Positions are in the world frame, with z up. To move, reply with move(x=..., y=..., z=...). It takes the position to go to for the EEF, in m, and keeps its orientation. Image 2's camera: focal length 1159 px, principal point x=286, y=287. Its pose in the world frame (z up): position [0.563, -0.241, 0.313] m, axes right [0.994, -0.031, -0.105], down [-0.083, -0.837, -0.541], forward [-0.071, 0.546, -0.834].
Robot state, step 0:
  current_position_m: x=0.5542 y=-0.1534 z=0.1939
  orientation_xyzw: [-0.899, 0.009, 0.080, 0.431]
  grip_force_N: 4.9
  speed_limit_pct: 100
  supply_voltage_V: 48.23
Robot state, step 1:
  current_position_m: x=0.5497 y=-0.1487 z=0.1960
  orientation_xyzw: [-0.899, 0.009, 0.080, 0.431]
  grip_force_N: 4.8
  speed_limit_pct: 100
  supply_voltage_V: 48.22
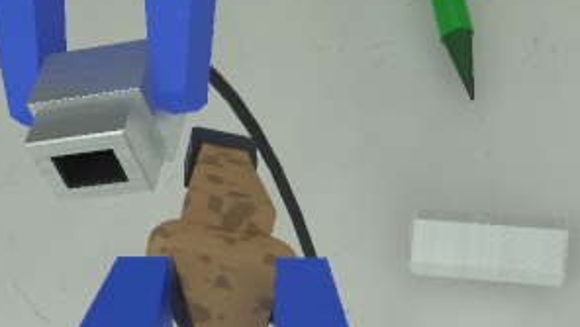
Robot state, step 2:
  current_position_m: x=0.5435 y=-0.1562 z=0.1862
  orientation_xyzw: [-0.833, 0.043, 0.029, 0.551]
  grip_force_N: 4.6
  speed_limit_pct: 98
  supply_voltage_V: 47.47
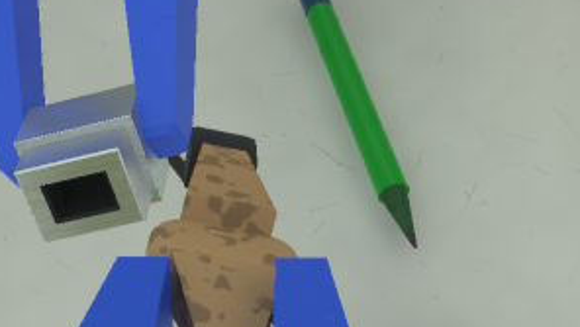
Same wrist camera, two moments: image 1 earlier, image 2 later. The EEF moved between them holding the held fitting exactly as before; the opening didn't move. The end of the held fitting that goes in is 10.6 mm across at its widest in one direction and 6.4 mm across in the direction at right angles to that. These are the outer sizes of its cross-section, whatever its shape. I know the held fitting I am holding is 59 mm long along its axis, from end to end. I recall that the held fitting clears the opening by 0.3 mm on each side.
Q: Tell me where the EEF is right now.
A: x=0.5435 y=-0.1562 z=0.1862

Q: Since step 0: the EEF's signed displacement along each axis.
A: x=-0.0107 y=-0.0028 z=-0.0077

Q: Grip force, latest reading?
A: 4.6 N
